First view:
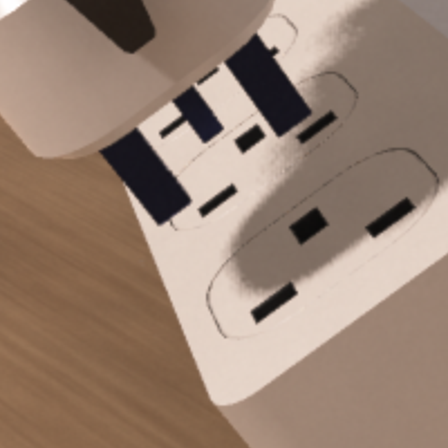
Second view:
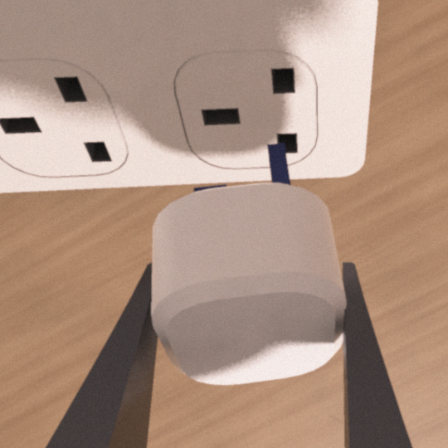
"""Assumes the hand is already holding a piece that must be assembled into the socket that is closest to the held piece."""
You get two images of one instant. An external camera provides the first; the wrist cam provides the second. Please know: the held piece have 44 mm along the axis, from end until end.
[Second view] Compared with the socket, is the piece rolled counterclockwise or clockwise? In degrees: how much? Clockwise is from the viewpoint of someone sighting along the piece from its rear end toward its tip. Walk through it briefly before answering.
Across its tip, its midline runs from (194, 191) to (287, 181)
Matched to the socket, that would run from (194, 191) to (287, 181)
So it's rolled about 0°
=> 0 deg

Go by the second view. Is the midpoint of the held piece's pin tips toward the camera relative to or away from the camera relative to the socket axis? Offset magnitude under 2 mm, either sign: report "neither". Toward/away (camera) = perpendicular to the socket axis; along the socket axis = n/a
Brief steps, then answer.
The second view: tip at (241, 186), socket at (249, 115)
The first view: tip at (220, 145), socket at (318, 240)
Let g be the gap along the axis, d the offset away from the second view's camera, and s the offset to the right in the second view
s ≈ -1.9 mm
In the second view it looks 17.3 mm out along the axis: 0.68 g + 0.73 d + 0.01 s = 17.3
In the first view it looks -3.6 mm across the axis (right is positive): -0.99 d - 0.13 s = -3.6
Solving: g = 21.3 mm, d = 3.9 mm
=> away
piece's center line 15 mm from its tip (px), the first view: (163, 70)
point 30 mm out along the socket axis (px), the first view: (208, 90)
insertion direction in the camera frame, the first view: [0.55, 0.69, 0.47]
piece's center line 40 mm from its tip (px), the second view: (254, 328)
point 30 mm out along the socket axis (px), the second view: (248, 204)
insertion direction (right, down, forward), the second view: [-0.06, -0.82, 0.56]
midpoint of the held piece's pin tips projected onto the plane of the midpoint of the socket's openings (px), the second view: (242, 126)
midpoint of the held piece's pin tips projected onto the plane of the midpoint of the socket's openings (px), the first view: (297, 249)
